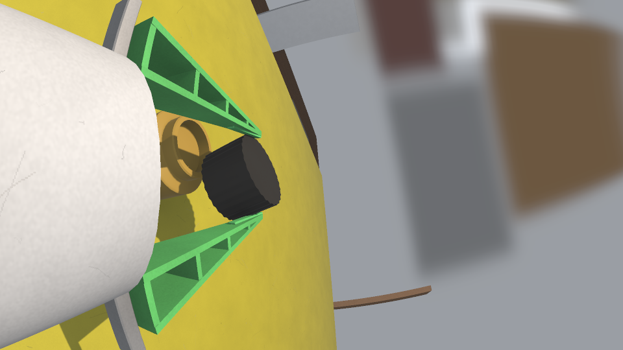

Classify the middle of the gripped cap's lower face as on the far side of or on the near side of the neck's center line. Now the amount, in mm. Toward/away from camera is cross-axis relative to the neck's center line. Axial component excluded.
Far side, 7 mm
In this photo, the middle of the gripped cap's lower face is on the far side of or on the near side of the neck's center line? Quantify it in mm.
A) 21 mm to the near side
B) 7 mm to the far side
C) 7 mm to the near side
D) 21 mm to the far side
B
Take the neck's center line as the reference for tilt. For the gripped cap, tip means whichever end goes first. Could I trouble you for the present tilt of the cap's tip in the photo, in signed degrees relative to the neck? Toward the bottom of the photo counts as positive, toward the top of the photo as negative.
+11°
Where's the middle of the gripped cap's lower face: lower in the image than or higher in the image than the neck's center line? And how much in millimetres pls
Lower, 31 mm
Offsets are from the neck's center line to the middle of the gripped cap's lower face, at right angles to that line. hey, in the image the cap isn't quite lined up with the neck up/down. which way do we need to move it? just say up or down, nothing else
up
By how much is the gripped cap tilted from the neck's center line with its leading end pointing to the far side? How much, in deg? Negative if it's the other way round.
-2
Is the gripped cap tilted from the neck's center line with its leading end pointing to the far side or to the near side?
Near side
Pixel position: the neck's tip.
(194, 145)
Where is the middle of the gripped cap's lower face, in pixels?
(224, 186)
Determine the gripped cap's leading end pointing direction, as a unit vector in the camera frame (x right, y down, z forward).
[-0.91, 0.38, 0.16]
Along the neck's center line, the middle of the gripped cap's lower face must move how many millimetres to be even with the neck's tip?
11 mm
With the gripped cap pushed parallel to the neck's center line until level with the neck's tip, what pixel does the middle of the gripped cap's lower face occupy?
(211, 189)
